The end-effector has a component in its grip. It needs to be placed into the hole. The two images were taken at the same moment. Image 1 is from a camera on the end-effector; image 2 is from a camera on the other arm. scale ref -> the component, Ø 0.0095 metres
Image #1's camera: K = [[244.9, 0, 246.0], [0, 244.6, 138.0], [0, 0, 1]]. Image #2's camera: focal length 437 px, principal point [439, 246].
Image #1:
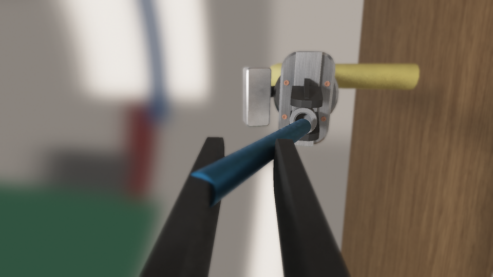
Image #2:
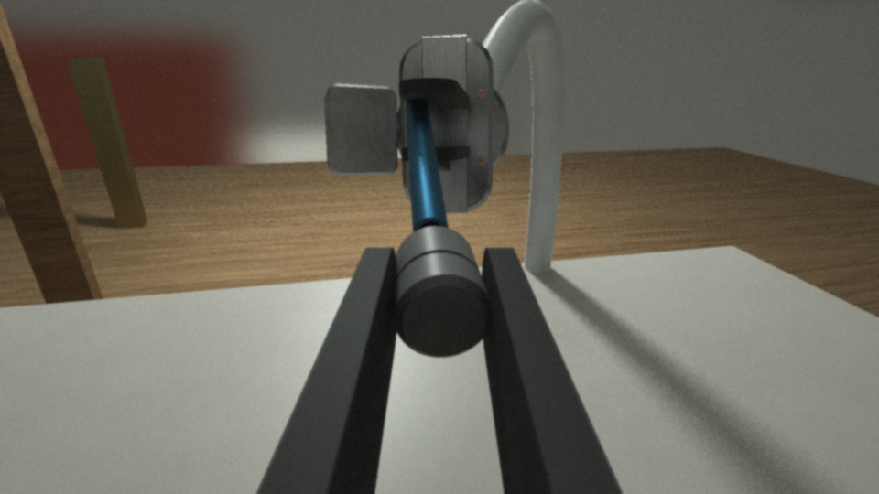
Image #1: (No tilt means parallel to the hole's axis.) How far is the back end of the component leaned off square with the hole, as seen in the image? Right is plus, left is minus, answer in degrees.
-14°
